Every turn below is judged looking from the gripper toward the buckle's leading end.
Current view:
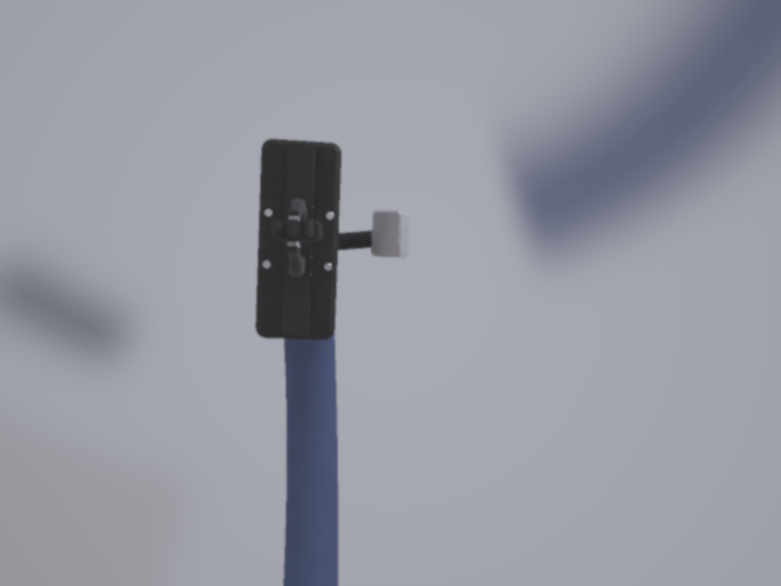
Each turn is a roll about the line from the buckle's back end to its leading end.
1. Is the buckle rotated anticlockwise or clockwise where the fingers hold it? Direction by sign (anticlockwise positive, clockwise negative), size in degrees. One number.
-4
